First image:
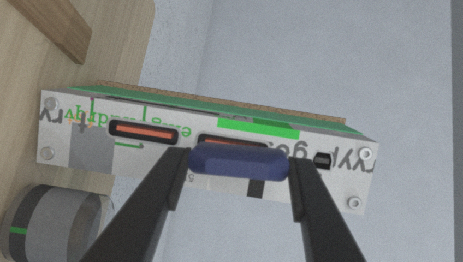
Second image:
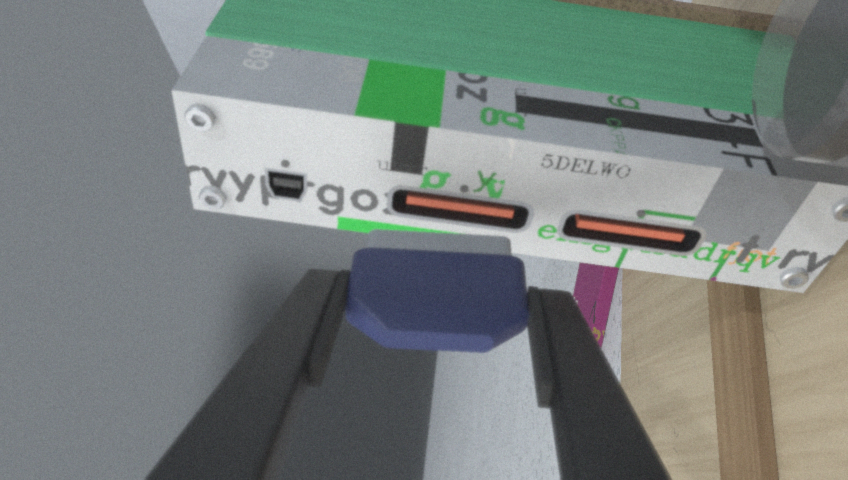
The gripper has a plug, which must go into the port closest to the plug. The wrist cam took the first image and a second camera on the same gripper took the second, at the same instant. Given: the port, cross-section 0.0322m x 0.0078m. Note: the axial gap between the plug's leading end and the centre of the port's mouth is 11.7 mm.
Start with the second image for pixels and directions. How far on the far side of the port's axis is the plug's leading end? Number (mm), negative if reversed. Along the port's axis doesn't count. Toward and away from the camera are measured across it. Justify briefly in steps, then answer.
Leading end at (439, 242), port at (459, 209)
Gap along the axis ≈ 11.7 mm
Pushed straight in, it lands at (442, 207)
Its miss has a component of 0.8 px towards the camera
Scale that way ≈ 3.14 px/mm
Offset = 0.8 / 3.14 = 0.3 mm
=> -0.3
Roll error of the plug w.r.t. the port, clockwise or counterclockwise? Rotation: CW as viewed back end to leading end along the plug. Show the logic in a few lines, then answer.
Across its leading end, its midline runs from (368, 239) to (509, 246)
Matched to the port, that would run from (368, 235) to (508, 250)
So it's rolled about 4° counterclockwise
=> Counterclockwise
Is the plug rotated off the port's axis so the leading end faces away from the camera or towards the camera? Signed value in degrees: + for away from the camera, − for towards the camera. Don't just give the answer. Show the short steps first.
If it were straight, the plug would be seen about 46° from end-on
It's seen about 46° from end-on
Its back end leans 46 - 46 = 0°
=> 0
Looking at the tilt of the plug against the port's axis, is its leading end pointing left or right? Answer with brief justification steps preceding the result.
Leading end at (439, 242)
20 mm back along its center line: (436, 314)
If it were straight, that would be at (432, 313)
The difference has a component of 4.3 px right
At about 4.98 px/mm, that's 4.3 / 4.98 = 0.9 mm
Its back end leans asin(0.9 / 20) = 3° that way, so its leading end points left
=> Left
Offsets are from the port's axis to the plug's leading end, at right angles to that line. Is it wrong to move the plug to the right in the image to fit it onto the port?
No
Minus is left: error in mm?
-4.2 mm
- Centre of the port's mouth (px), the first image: (232, 146)
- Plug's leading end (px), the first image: (241, 153)
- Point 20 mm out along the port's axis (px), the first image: (230, 156)
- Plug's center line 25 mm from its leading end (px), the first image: (237, 167)
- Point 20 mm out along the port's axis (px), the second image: (455, 272)
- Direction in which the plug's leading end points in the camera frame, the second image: [0.04, -0.71, 0.70]
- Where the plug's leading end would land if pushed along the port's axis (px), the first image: (241, 147)
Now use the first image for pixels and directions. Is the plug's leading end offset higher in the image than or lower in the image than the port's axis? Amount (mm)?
Lower, 0.5 mm
